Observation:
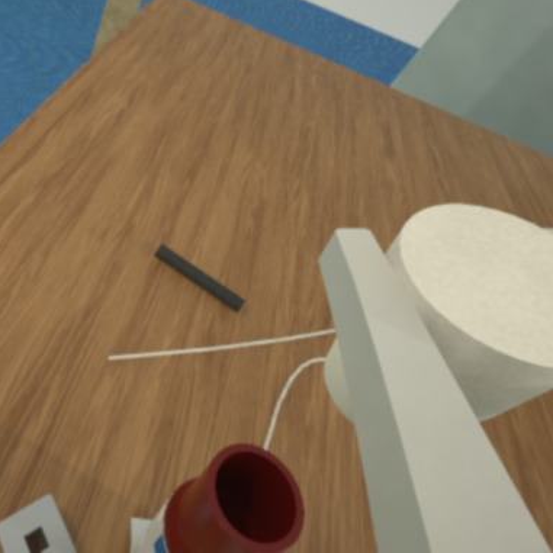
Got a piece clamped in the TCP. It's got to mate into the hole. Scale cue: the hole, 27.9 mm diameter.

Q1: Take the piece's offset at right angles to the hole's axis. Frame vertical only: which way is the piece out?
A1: Toward the bottom
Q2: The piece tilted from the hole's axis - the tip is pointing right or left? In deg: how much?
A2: Right, 5 deg
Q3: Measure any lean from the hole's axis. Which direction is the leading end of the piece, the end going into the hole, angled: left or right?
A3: right
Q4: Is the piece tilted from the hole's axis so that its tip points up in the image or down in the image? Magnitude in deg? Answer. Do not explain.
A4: Up, 3 deg
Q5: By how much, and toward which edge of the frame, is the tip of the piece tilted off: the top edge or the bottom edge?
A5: 3° toward the top edge
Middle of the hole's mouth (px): (255,494)
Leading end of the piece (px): (379,387)
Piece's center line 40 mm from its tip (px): (496,284)
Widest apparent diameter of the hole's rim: 99 px
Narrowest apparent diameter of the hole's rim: 73 px
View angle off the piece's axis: 36 deg
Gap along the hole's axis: 85.4 mm
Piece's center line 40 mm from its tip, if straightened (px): (511,274)
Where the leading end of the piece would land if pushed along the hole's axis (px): (251,497)
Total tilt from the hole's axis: 6 deg
